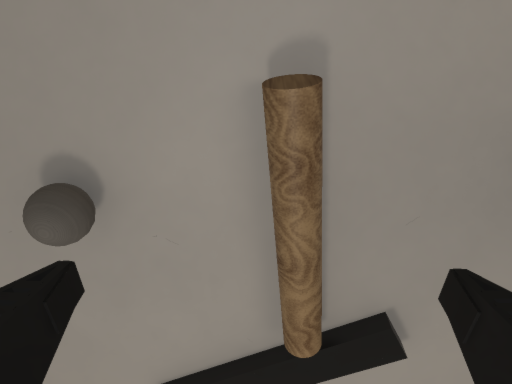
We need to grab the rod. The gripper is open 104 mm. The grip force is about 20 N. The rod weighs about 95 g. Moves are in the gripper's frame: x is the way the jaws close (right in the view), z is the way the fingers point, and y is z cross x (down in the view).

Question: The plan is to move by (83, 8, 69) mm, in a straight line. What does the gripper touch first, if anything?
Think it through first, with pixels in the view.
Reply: Path of the gripper's tip: (260, 280) to (440, 187)
Height above the table: 125 mm to 56 mm
Nothing is in the way.
Answer: Nothing
